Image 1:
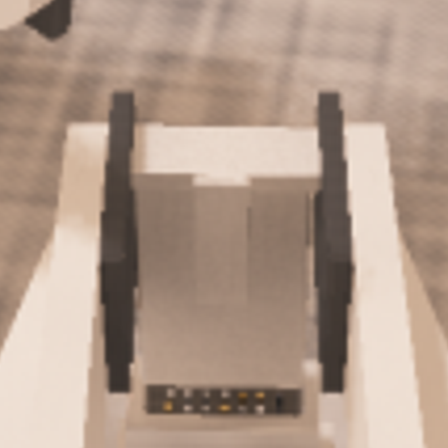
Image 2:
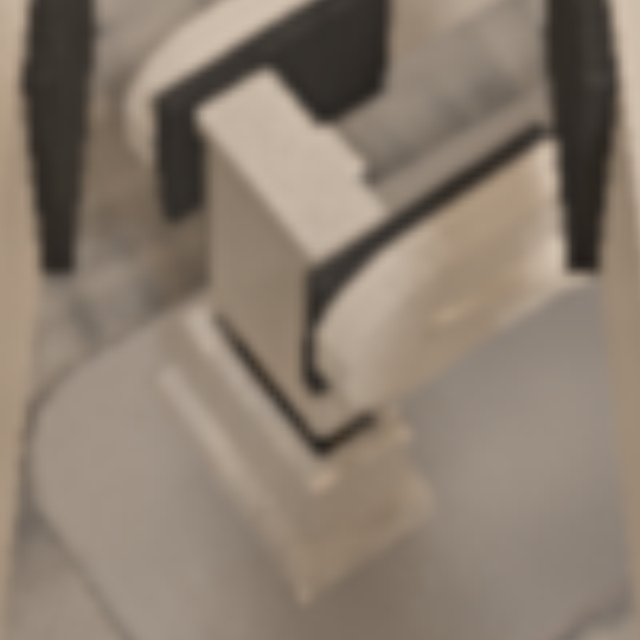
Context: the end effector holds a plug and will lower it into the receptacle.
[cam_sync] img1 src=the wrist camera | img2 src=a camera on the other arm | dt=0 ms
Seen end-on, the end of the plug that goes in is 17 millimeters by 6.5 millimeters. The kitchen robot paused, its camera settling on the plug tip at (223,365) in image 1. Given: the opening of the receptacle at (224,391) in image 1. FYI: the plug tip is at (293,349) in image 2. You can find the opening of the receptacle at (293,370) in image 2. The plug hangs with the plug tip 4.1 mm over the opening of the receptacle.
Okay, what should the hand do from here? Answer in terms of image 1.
It's lined up and straight, so slide it straight in.
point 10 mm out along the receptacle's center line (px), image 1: (224,327)
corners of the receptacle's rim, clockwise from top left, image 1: (146,366), (303,370), (303,417), (142,413)
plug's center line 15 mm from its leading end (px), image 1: (223,263)
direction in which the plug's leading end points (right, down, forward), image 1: [0.00, 0.74, 0.67]
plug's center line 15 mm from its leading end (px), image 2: (295,264)
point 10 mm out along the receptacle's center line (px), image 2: (294,316)
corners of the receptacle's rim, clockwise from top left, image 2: (208,319), (269,282), (380,422), (318,462)
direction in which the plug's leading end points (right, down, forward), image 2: [-0.02, 0.58, 0.81]
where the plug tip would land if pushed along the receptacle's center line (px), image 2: (293,370)
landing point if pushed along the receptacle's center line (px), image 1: (223,391)
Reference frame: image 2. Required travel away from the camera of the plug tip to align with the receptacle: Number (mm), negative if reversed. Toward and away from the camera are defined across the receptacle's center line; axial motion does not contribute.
0.1
